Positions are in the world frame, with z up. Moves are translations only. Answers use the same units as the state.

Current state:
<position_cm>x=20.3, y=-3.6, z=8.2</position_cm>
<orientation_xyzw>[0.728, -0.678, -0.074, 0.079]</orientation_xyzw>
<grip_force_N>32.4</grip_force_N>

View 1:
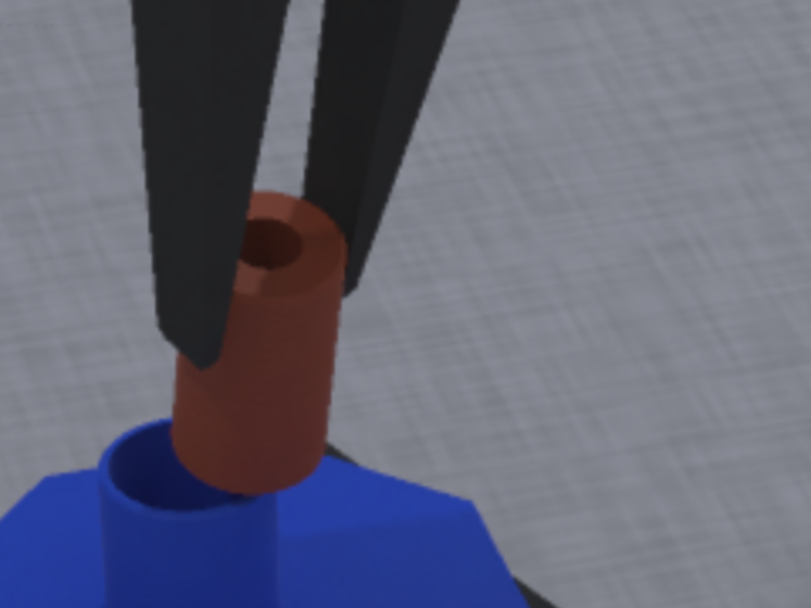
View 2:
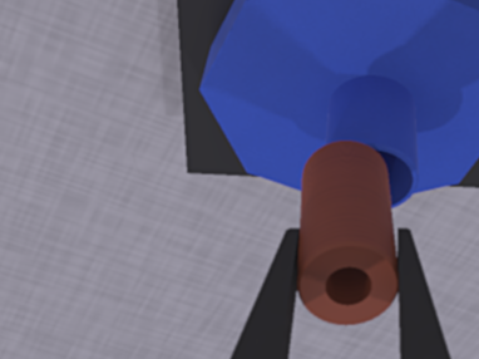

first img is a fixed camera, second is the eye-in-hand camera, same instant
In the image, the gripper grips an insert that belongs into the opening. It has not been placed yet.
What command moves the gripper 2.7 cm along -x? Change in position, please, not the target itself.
x=-2.7, y=0.0, z=0.0
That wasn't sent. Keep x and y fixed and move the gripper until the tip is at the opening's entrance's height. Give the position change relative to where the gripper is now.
x=0.0, y=0.0, z=-0.4
